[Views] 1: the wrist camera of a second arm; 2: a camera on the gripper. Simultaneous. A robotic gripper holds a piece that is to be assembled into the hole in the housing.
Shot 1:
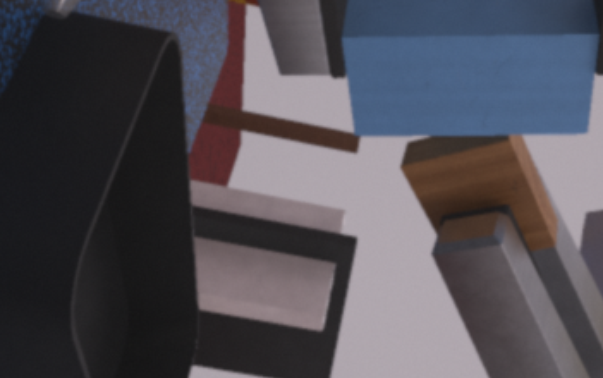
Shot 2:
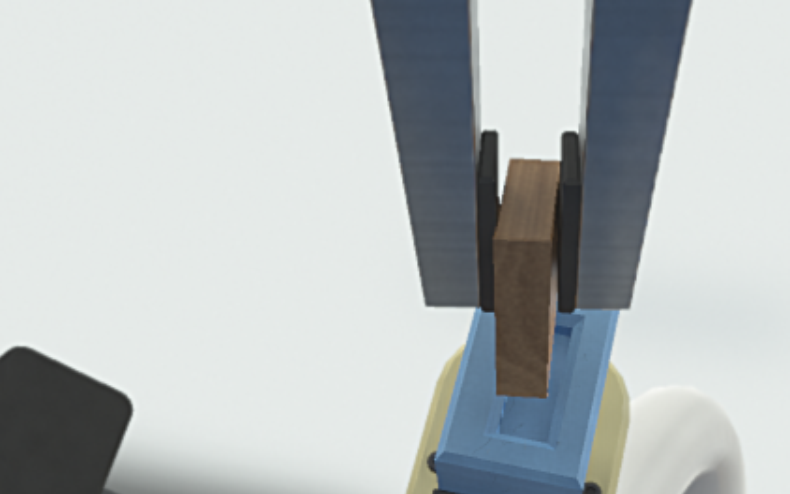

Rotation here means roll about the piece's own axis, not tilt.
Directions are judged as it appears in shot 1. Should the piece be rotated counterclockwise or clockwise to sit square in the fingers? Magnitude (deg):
4° clockwise

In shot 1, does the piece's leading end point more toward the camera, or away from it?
Toward

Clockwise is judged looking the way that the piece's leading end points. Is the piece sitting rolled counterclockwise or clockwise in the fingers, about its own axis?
Clockwise

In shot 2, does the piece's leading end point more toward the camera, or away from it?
Away
